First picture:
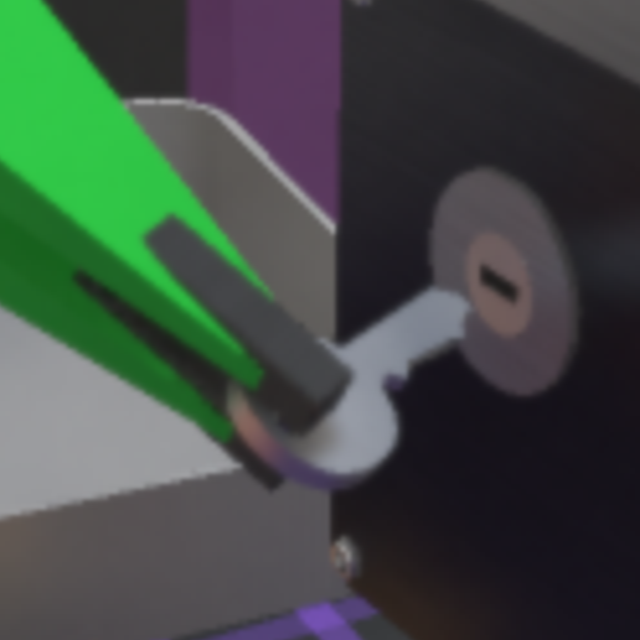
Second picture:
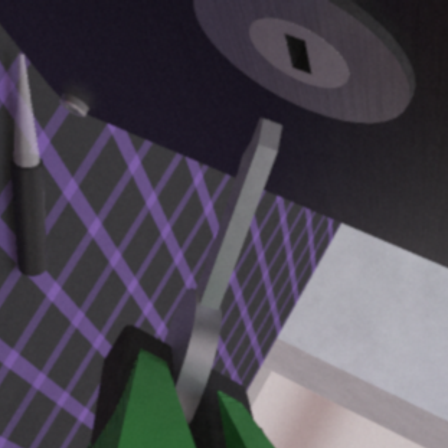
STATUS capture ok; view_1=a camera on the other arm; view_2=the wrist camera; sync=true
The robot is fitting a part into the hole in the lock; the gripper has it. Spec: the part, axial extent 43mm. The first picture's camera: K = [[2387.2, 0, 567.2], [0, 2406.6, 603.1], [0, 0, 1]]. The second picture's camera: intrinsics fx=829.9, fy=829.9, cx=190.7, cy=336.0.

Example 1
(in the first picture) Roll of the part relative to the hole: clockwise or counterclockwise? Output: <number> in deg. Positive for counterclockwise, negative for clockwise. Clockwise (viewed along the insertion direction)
-30

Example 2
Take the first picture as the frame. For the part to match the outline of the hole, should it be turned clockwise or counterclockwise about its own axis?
counterclockwise

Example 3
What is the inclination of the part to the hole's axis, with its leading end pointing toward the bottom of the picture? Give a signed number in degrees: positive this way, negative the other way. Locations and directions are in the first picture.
-11

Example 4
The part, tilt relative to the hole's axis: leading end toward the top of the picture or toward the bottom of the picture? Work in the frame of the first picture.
up

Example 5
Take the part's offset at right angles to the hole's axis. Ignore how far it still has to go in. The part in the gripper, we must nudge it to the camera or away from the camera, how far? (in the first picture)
Away from the camera, 2 mm.

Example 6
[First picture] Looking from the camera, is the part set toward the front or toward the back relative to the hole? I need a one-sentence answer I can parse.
It is set toward the front.

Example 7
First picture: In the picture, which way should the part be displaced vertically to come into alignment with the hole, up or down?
Up

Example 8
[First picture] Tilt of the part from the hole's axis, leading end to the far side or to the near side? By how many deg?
far side, 19 degrees
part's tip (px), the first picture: [460, 307]
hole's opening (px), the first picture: [499, 284]
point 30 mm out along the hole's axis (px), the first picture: [305, 343]
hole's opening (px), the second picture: [298, 54]
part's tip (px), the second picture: [271, 121]
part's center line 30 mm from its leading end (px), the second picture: [191, 339]
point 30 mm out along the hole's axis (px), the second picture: [182, 268]
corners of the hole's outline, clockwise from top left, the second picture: [284, 32], [305, 40], [312, 74], [292, 67]
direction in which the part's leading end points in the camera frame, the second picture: [0.33, -0.90, -0.27]
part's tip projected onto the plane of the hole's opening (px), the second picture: [301, 65]
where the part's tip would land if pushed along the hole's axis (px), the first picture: [511, 291]

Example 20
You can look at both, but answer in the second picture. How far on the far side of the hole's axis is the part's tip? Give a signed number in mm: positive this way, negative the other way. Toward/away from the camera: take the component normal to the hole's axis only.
2
